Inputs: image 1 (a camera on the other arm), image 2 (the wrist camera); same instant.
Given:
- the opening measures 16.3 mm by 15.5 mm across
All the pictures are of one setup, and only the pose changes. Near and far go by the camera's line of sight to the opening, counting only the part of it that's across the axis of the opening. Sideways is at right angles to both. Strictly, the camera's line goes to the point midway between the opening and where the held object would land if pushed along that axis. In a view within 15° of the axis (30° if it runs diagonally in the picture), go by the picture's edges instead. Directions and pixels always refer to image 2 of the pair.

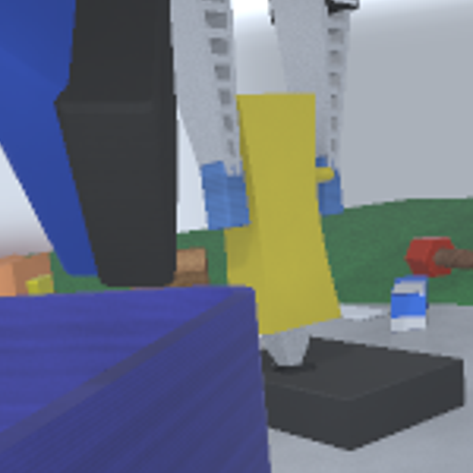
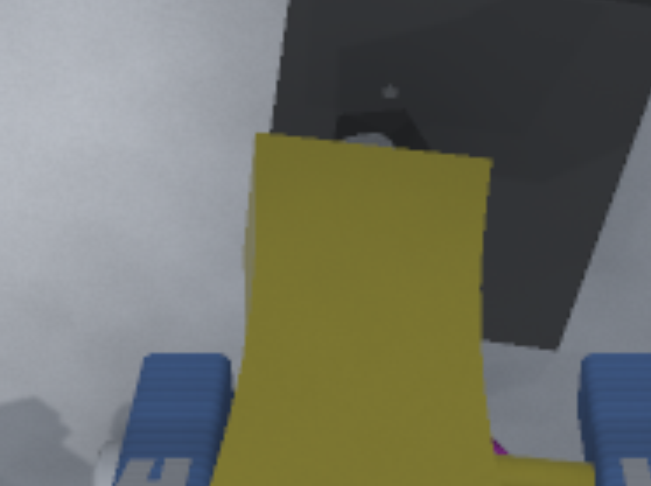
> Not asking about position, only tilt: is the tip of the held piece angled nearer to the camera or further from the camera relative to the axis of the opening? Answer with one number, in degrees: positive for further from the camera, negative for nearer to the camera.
+6
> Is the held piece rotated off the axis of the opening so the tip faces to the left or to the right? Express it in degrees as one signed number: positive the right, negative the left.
-2
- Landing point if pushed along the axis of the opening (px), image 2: (368, 144)
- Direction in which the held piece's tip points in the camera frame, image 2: [0.00, -0.48, 0.88]

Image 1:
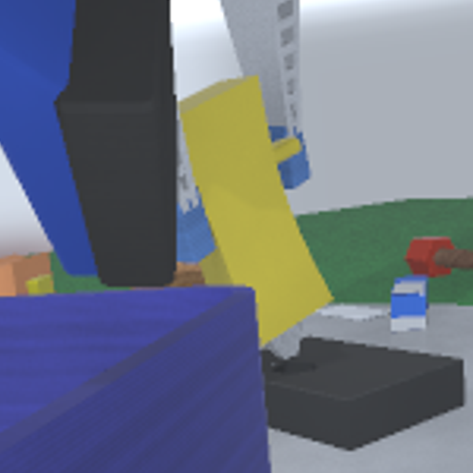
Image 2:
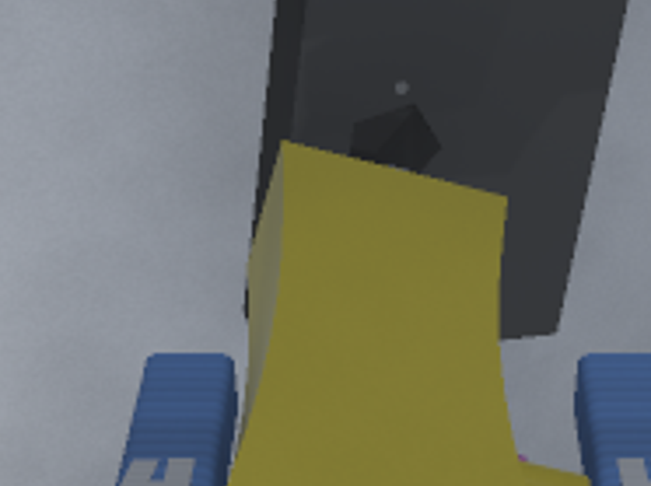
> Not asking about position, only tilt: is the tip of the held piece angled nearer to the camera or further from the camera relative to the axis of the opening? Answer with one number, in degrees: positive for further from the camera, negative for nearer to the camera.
+11
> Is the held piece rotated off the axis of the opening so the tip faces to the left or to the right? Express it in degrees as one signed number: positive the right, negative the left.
+16
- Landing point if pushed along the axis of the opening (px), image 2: (365, 163)
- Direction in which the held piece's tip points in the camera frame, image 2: [0.00, -0.37, 0.93]

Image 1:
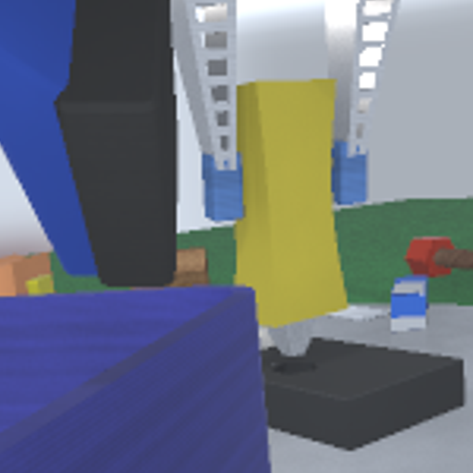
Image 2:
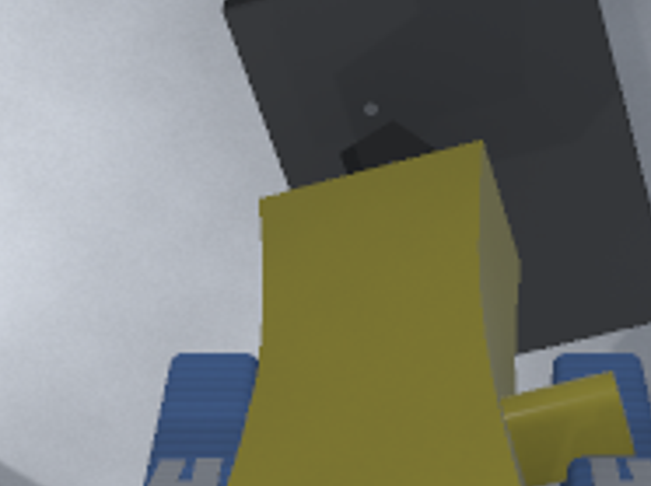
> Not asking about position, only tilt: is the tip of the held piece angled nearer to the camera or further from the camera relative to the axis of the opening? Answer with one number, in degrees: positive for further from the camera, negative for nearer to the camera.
0
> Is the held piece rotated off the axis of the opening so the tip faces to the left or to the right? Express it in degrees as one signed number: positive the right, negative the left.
0
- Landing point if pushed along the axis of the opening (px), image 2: (391, 168)
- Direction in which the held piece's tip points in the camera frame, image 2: [-0.01, -0.37, 0.93]
